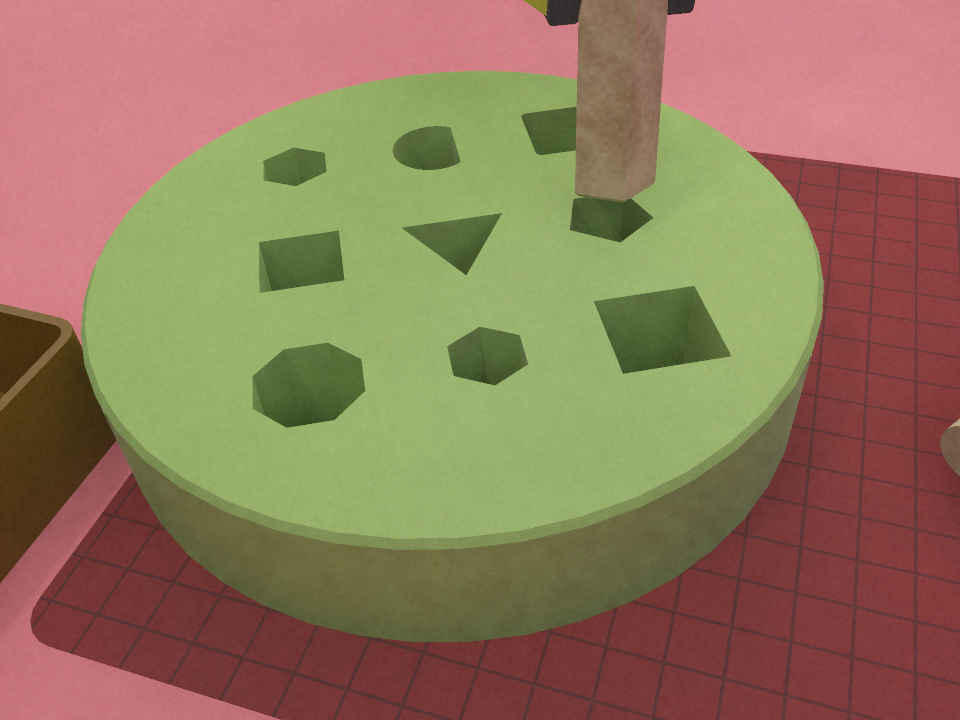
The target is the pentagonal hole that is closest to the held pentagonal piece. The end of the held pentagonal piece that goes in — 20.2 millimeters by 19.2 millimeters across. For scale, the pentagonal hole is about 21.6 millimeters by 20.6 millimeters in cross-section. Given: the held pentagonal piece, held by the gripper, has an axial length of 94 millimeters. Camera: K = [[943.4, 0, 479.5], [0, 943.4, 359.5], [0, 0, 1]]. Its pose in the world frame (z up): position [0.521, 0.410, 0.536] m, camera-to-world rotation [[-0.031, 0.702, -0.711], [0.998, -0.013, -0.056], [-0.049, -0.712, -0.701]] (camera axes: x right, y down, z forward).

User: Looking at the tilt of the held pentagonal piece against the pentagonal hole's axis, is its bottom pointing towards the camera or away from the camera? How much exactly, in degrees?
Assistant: 10° towards
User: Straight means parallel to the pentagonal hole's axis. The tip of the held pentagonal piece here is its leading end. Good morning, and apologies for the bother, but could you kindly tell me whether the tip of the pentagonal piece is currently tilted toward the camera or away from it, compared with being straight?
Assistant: Toward
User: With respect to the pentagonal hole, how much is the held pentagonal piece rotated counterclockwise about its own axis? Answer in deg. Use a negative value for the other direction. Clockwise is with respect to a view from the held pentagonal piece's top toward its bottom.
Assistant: 3
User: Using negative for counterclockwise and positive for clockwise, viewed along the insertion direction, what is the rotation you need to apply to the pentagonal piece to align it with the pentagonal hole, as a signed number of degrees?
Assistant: +3°
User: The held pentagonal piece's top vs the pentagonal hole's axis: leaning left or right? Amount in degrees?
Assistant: 1° left
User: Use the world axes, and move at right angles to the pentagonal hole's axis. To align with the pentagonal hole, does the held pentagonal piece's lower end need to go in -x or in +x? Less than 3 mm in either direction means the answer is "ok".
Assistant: ok
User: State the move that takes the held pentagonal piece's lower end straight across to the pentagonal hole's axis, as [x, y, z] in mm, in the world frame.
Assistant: [-2.2, 0.0, 0.0]
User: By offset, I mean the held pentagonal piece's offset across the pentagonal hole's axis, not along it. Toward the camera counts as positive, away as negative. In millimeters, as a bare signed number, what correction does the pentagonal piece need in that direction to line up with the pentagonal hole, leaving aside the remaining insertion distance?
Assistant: -2.2
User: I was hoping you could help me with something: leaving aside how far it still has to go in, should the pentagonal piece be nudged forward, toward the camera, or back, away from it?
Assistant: back
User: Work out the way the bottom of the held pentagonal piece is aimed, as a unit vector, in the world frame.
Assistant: [0.17, 0.00, -0.99]
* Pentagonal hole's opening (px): (608,215)
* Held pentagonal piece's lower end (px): (610,186)
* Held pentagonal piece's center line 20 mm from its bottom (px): (614,106)
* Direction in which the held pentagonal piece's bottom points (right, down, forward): [0.04, 0.82, 0.57]
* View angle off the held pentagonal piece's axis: 65°
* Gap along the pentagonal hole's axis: 10.2 mm
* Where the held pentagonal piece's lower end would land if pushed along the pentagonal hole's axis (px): (608,221)
